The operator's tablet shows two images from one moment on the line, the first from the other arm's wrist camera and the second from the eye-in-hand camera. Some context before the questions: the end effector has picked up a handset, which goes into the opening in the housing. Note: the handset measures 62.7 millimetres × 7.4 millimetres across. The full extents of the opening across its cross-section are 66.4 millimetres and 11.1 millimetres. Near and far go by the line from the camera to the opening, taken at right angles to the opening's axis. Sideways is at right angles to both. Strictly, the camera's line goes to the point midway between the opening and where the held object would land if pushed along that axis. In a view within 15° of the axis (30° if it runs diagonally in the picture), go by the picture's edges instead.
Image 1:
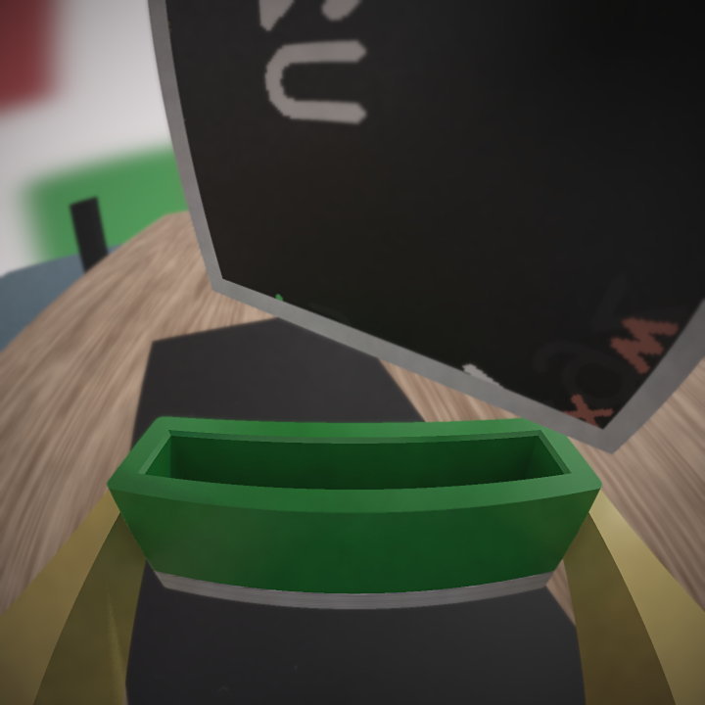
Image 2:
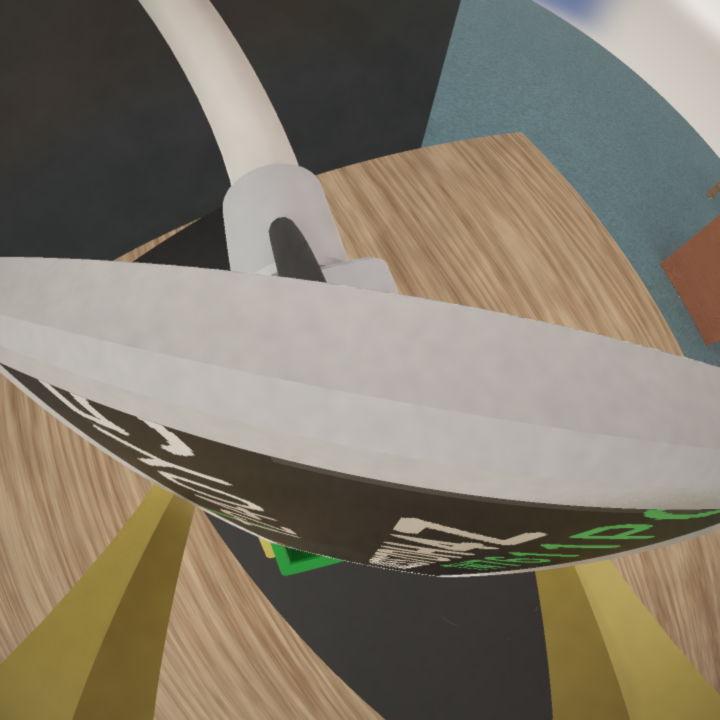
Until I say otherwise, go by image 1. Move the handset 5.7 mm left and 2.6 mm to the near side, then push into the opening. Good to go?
No. Swing the handset's back end 26° to the far side, pivoting on its tip. Turn it 29° counterclockwise, as seen from its back end. Then make that move, and guide it straight in.
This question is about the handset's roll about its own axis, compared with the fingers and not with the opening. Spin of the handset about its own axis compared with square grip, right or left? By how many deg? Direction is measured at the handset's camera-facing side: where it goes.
Left, 10°
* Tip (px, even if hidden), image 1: (398, 349)
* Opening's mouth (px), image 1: (354, 461)
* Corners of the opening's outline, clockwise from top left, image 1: (170, 432), (539, 432), (566, 470), (143, 470)
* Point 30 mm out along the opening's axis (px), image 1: (354, 257)
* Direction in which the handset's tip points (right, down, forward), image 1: [0.01, 0.67, 0.75]
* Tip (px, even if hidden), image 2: (358, 553)
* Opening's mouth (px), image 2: (365, 529)
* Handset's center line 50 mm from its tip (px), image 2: (359, 541)
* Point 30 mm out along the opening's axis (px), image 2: (379, 556)
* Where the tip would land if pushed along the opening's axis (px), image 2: (353, 538)
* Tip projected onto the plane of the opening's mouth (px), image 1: (391, 452)
